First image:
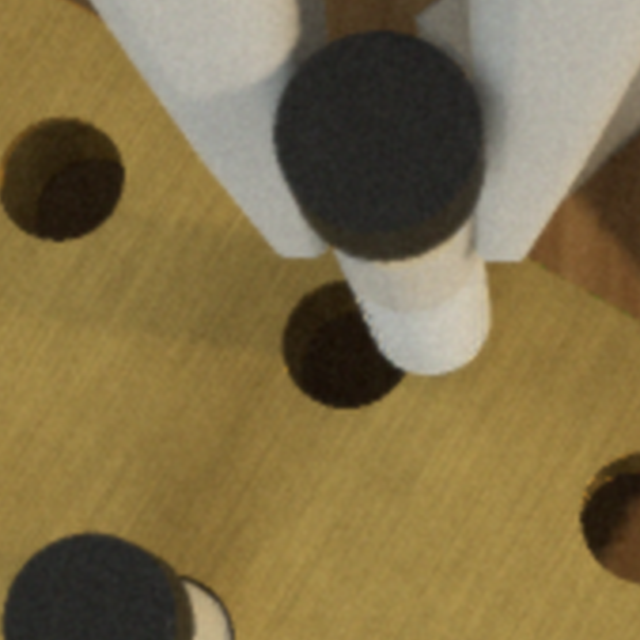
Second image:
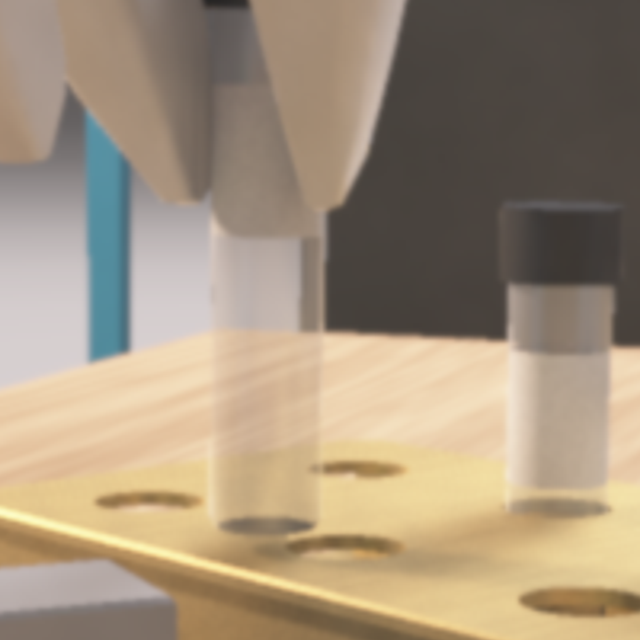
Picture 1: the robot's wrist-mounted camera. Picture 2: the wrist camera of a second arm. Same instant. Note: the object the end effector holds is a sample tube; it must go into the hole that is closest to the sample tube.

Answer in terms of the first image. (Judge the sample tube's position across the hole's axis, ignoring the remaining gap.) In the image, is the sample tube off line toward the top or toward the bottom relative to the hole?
Toward the top
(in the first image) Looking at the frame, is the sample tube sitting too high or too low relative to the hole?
Too high
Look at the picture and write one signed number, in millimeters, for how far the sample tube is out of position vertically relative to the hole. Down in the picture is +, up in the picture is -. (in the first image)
-2.1 mm
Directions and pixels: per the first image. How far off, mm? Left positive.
-8.0 mm
